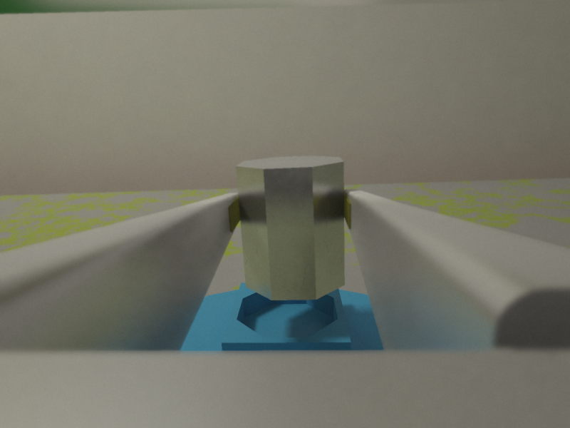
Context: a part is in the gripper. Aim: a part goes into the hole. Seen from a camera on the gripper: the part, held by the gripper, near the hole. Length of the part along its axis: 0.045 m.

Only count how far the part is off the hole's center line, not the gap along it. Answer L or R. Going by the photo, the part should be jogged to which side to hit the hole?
L
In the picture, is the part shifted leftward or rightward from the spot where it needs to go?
It's shifted rightward.
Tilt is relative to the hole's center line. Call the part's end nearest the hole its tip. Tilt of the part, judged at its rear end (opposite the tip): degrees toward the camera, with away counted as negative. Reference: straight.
-1.6°
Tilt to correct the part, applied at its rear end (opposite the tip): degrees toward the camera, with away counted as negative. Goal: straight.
1.6°
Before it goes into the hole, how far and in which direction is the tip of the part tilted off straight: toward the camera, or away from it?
1.6° toward the camera
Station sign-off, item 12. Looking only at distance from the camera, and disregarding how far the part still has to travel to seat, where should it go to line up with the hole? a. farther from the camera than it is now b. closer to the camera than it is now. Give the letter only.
a
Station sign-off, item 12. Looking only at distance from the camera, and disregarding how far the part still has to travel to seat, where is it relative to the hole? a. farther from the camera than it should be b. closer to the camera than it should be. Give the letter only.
b
